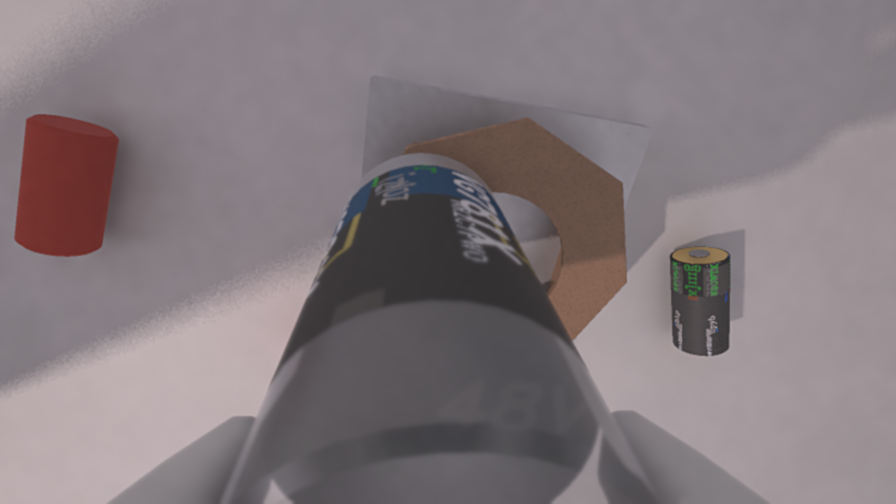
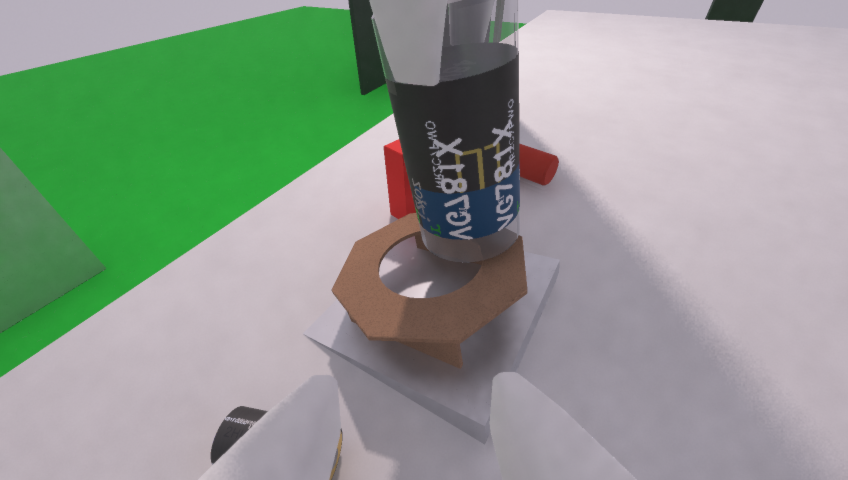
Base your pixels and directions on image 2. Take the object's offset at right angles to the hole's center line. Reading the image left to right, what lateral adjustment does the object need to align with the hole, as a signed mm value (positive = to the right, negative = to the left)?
-27 mm
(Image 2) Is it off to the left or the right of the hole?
right
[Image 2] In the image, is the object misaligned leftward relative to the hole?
No
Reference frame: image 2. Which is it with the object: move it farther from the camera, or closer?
Move it closer to the camera, 18 mm.
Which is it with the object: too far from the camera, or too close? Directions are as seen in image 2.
Too far from the camera, 18 mm.
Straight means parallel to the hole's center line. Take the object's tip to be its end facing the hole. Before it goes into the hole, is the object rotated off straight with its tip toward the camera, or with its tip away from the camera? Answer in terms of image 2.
It's rotated with its tip away from the camera.
